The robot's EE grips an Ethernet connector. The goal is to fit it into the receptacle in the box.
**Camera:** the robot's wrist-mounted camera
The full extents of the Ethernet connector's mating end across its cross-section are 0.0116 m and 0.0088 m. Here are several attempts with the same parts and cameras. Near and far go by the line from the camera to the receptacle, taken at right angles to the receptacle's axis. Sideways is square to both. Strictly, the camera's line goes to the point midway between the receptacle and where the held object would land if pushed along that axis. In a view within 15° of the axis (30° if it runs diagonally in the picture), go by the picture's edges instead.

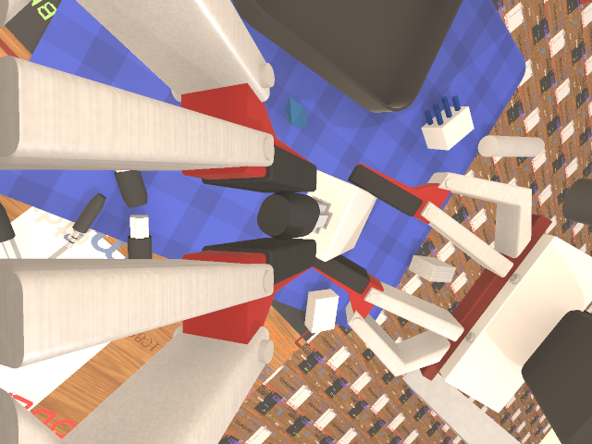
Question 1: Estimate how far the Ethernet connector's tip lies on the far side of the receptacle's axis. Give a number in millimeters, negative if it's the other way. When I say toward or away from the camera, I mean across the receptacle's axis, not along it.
-0.1
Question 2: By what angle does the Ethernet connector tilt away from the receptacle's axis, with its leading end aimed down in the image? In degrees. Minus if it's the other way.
0
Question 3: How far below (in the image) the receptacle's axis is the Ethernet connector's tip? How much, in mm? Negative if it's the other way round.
0.3
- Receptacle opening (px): (315,214)
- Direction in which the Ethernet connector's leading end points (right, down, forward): [0.37, -0.02, 0.93]

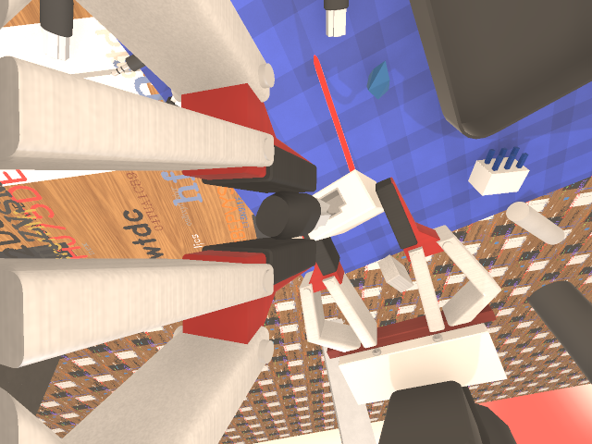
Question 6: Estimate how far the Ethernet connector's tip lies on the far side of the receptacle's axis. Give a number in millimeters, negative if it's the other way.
0.4
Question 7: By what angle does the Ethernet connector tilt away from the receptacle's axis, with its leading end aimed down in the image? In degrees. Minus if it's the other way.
-1
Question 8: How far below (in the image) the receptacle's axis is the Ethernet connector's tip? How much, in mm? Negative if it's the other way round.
4.7
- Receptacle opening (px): (329,203)
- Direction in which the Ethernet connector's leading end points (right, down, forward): [0.41, -0.05, 0.91]

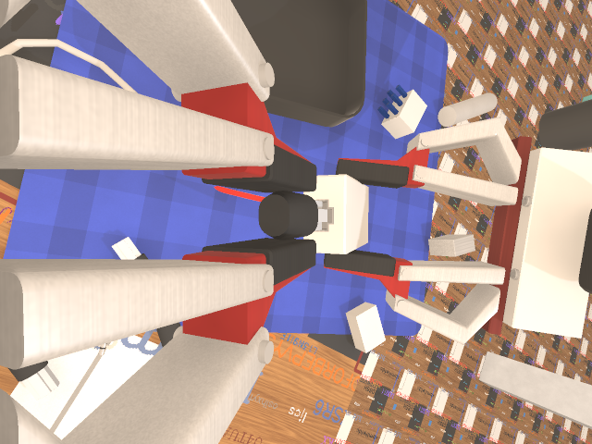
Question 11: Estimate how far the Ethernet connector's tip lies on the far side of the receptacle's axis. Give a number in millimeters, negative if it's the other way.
0.0
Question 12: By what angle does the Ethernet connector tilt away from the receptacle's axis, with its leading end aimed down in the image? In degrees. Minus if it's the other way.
0
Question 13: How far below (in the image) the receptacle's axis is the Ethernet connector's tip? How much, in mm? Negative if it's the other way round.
0.0
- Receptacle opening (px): (318,215)
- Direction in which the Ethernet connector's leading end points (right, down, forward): [0.37, -0.03, 0.93]

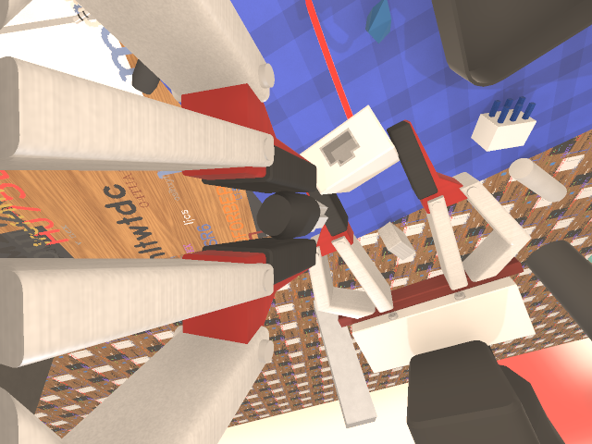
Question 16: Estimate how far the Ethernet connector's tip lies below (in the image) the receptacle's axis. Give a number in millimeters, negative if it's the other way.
27.2
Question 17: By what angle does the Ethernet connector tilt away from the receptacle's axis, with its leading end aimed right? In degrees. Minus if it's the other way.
1
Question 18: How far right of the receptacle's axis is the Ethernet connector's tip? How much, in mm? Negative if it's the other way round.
-9.7
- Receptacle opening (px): (339,147)
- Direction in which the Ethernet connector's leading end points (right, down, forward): [0.37, -0.03, 0.93]

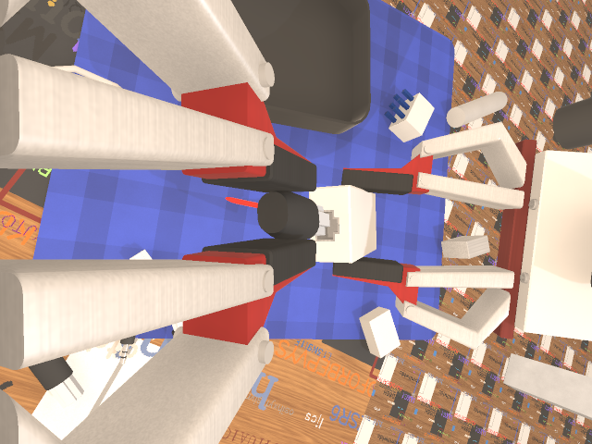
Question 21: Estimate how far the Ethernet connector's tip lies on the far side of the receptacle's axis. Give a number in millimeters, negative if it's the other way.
-0.3
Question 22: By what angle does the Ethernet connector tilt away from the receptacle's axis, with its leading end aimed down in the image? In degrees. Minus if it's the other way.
5
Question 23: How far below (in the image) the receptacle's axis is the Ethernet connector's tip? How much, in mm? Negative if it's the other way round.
-1.9
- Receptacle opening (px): (324,225)
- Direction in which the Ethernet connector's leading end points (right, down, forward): [0.41, 0.06, 0.91]

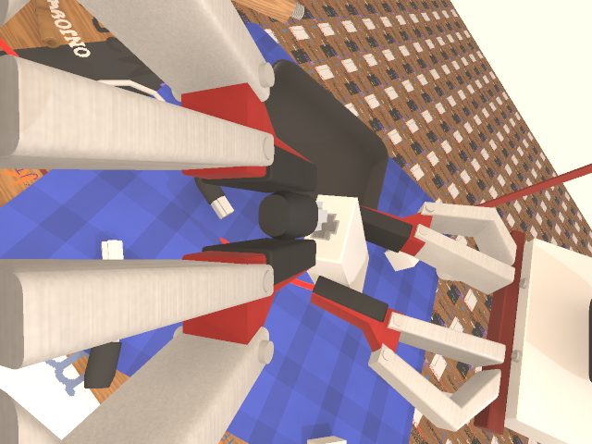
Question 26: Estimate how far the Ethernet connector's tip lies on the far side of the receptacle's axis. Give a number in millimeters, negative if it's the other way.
-1.3
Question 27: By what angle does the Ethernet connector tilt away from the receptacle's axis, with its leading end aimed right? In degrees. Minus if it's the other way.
16
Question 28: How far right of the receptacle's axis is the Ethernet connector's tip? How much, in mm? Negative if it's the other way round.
-1.9
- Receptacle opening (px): (323,225)
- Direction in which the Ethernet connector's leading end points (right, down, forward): [0.37, -0.03, 0.93]

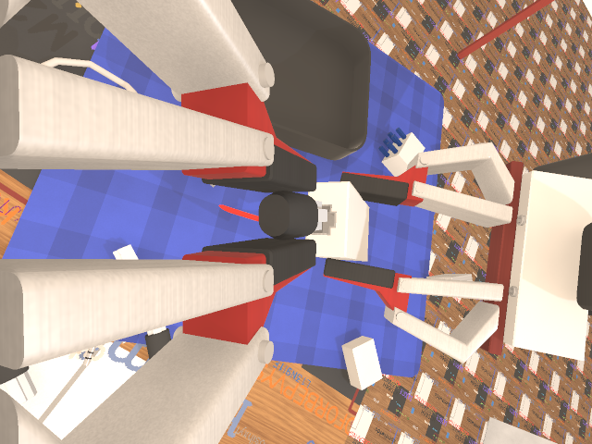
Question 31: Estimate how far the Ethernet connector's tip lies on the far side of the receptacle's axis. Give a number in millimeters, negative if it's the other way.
-0.2
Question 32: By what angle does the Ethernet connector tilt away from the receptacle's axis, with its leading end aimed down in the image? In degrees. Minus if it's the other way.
-8
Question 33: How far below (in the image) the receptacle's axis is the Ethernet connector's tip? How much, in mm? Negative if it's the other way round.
-0.1
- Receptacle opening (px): (321,219)
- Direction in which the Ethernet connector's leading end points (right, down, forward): [0.37, -0.03, 0.93]

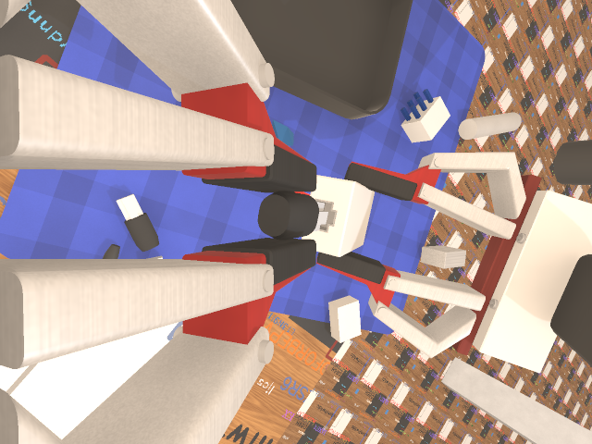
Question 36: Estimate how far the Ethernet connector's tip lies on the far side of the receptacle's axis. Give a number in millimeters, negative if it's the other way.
-0.3
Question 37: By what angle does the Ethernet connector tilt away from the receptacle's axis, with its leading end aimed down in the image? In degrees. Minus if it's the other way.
0
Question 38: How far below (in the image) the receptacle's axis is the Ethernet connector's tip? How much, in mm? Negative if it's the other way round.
-0.1
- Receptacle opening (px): (321,215)
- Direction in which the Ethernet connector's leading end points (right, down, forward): [0.37, -0.03, 0.93]
